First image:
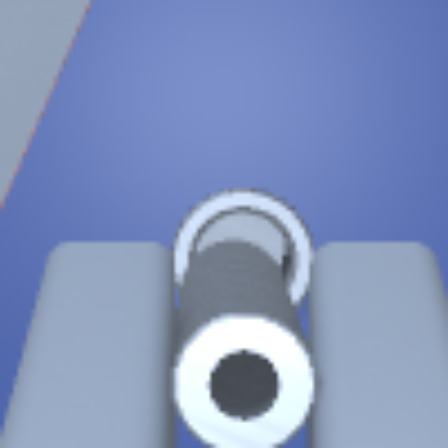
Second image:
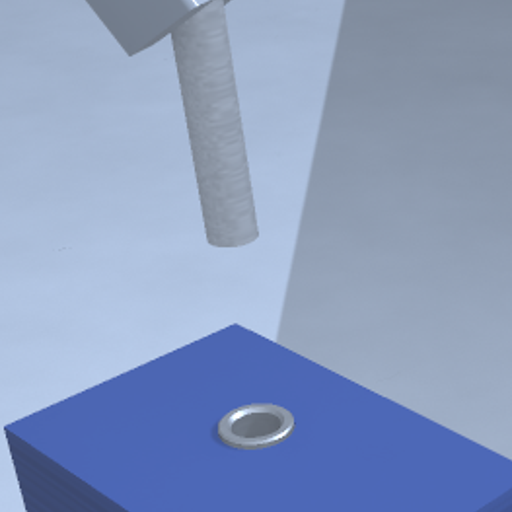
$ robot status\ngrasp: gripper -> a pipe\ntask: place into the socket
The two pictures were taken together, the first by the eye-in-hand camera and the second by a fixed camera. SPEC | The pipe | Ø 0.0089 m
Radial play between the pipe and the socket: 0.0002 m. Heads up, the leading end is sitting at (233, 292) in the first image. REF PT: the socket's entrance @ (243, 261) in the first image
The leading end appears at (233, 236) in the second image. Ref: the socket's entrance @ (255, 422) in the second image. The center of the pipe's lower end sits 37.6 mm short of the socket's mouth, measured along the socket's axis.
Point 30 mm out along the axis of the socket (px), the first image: (246, 284)
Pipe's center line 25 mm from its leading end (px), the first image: (237, 328)
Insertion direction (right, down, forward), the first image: [0.00, -0.11, 0.99]
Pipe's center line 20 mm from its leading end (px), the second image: (214, 125)
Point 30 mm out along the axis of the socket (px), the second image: (235, 279)
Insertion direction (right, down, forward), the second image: [0.00, 0.84, 0.55]
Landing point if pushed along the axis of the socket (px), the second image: (258, 418)
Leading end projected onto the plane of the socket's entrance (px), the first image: (231, 262)
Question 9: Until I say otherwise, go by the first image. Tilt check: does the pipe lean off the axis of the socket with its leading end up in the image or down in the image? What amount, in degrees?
1° up
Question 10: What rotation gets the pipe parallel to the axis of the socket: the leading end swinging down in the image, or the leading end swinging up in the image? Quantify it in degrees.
1° down
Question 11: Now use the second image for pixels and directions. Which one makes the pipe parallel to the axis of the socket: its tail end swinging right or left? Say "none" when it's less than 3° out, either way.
none
